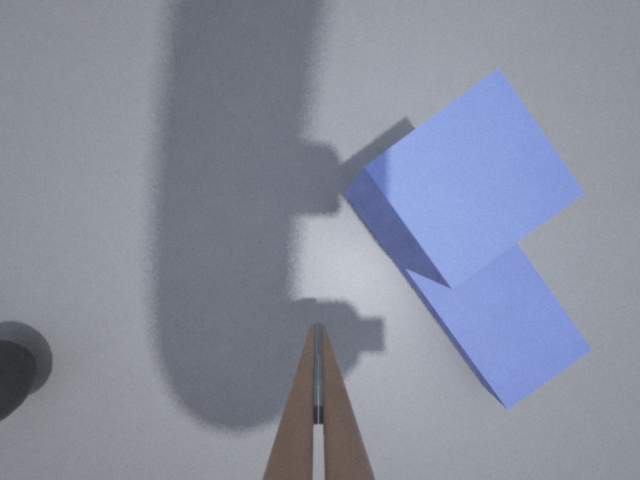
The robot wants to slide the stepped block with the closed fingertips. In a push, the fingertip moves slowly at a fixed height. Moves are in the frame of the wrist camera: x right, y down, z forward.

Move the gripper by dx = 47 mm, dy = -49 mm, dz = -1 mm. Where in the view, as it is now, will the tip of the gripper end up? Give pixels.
[431, 214]

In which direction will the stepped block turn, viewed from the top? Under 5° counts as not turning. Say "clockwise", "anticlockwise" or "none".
clockwise
